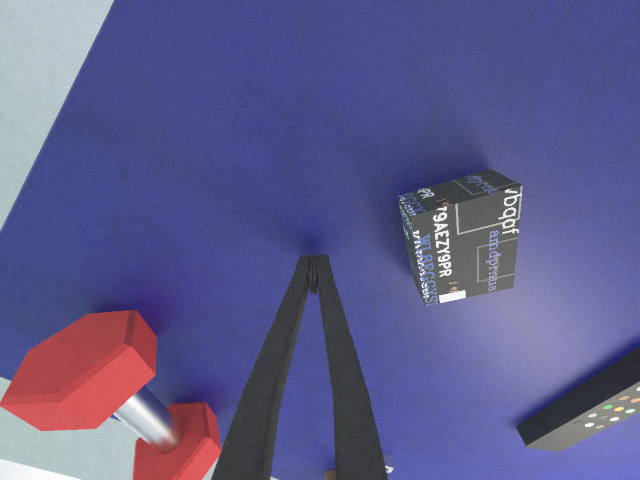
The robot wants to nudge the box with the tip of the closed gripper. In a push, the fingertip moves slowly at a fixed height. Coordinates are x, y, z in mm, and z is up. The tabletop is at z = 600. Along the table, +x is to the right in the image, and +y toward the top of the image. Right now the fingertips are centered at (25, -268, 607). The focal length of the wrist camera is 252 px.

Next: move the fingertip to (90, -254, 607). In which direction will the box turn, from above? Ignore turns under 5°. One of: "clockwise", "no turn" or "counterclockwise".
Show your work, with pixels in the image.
The push goes from (314, 261) to (427, 242).
In the image, it goes mostly right.
The center of mass is at (455, 242). Projected to the push's height, it's at (451, 237).
The push's line passes through the center of mass.
Pushing right, through the center of mass, slides it with almost no turn.
Answer: no turn
